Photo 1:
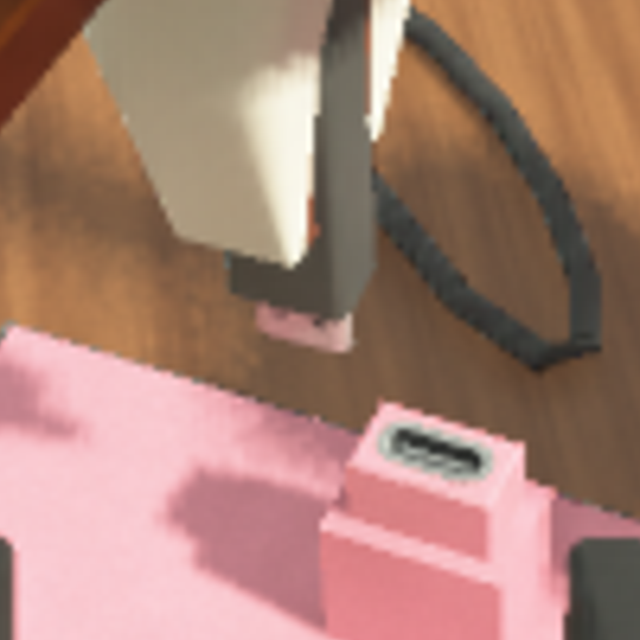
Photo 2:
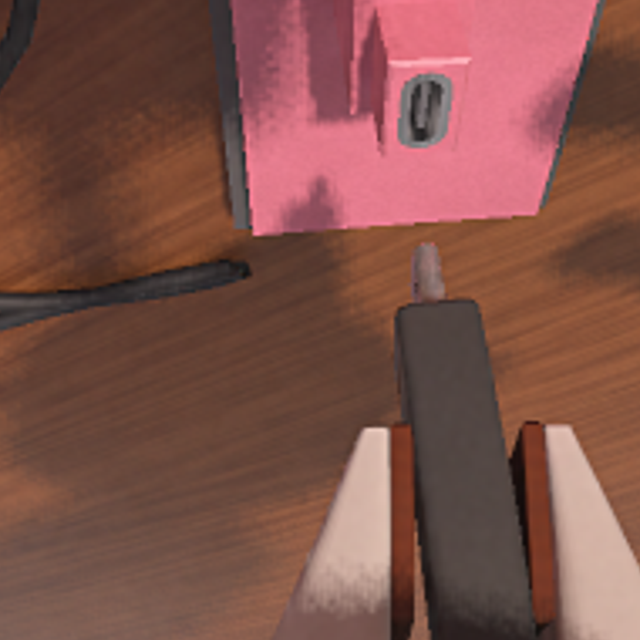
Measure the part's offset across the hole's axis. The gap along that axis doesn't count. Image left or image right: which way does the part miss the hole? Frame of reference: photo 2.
Image left

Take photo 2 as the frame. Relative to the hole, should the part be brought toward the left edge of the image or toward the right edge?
It should be brought toward the right edge.

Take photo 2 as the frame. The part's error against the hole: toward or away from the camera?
Away

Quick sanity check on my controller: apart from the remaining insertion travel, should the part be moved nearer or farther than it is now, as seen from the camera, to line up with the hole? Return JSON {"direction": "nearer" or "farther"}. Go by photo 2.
{"direction": "nearer"}
